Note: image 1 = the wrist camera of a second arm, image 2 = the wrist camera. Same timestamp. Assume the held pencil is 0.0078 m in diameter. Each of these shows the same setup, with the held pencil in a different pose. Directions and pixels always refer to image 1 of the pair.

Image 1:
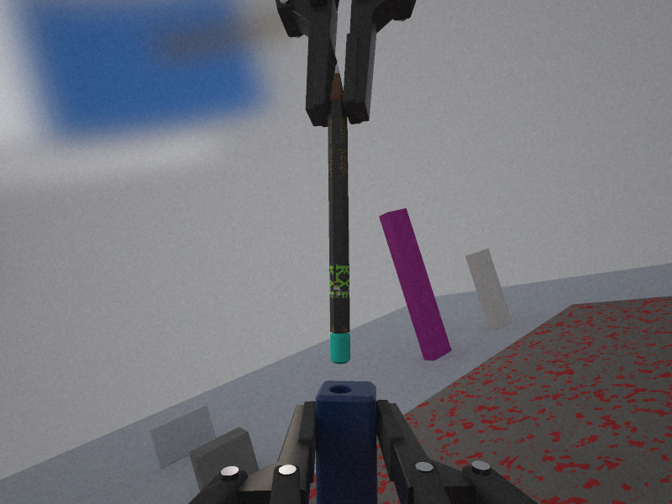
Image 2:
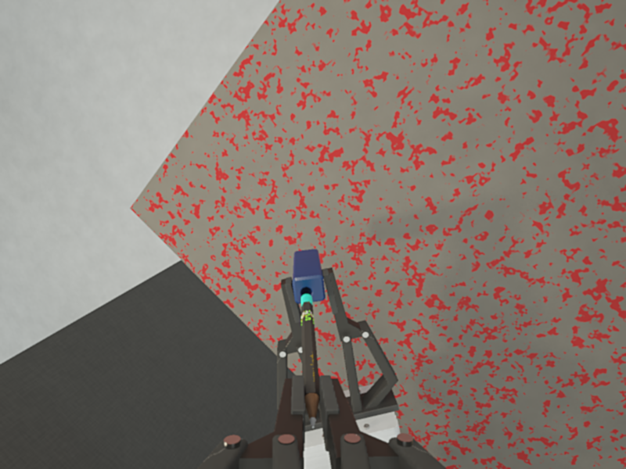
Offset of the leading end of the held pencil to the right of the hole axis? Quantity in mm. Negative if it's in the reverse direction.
0.0
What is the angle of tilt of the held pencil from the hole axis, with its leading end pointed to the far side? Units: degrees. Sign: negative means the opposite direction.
0

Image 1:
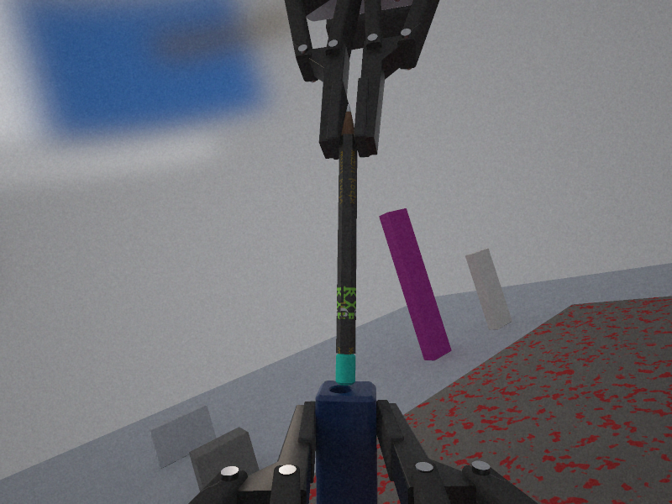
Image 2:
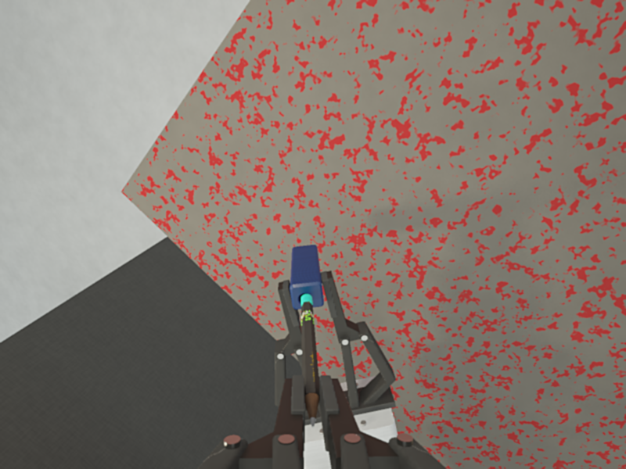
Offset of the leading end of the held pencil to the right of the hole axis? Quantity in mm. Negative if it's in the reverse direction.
1.8
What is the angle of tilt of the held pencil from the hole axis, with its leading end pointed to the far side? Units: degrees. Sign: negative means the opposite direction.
-7

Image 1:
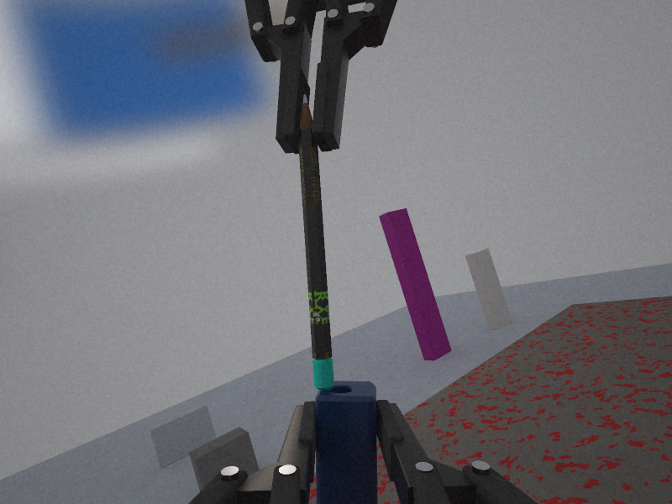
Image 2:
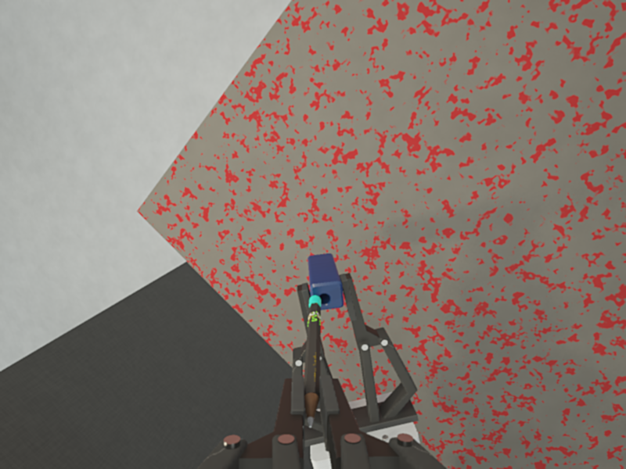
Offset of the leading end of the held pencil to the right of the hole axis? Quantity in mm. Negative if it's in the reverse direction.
-6.4
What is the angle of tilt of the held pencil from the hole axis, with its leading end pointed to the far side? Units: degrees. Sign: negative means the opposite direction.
-1
